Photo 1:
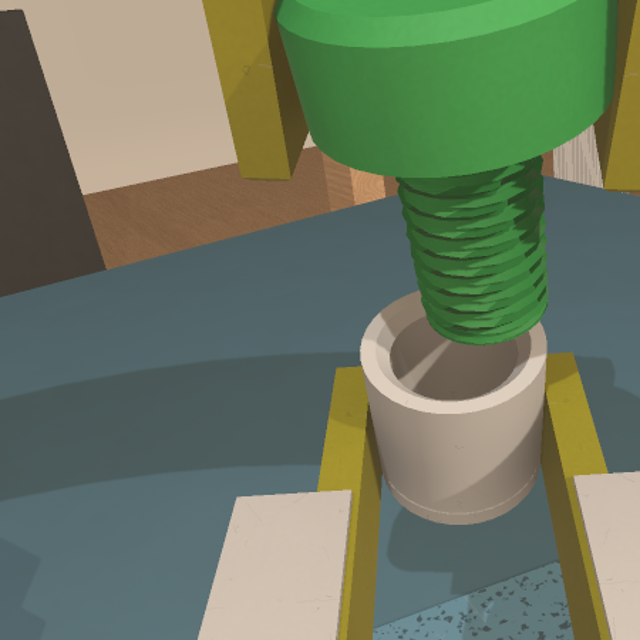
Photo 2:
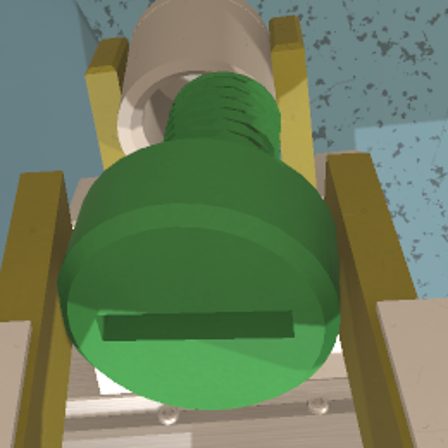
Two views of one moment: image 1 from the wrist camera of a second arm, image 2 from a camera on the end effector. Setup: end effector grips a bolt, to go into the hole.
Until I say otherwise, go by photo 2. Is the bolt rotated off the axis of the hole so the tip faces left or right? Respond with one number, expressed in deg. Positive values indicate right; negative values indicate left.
4.8

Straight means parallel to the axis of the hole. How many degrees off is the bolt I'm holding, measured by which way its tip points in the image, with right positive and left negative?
4.8°

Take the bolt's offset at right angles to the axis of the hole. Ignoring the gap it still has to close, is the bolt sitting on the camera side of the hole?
Yes

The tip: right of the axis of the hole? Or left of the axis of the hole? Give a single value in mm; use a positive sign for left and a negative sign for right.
-4.9

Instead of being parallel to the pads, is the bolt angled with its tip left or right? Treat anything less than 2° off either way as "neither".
Right

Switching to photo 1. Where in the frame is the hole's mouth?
[452, 343]

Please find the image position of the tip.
[486, 305]

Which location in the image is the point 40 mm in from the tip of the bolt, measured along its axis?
[452, 49]

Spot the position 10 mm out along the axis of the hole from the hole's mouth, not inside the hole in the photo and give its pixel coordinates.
[449, 294]

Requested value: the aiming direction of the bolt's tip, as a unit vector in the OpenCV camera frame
[0.14, 0.68, 0.72]

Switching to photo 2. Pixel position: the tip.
[225, 118]

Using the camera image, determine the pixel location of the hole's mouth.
[197, 129]

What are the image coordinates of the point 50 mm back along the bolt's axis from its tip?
[194, 323]

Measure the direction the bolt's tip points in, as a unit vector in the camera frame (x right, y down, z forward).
[0.13, -0.62, 0.78]

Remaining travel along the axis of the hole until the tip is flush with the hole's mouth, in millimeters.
3.9 mm

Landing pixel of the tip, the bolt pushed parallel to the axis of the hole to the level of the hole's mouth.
[225, 106]

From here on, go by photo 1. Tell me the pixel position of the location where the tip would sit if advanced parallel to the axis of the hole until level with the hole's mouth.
[486, 323]

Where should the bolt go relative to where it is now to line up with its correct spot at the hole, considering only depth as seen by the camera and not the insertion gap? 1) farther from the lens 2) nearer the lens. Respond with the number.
2

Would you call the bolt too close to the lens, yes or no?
No
